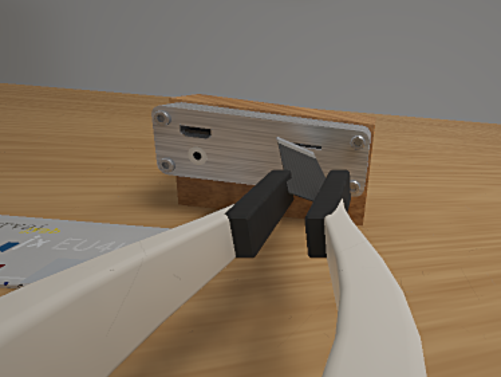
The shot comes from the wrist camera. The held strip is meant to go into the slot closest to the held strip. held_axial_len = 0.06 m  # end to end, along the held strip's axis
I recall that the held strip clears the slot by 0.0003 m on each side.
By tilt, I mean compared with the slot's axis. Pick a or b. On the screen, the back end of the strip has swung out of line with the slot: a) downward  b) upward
a
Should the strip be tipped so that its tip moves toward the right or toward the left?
Its tip should move toward the right.
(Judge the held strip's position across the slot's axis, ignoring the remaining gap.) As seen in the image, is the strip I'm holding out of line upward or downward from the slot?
upward
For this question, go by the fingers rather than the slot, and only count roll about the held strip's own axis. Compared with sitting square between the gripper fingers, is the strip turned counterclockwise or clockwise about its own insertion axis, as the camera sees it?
Clockwise
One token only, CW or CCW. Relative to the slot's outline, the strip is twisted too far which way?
CW
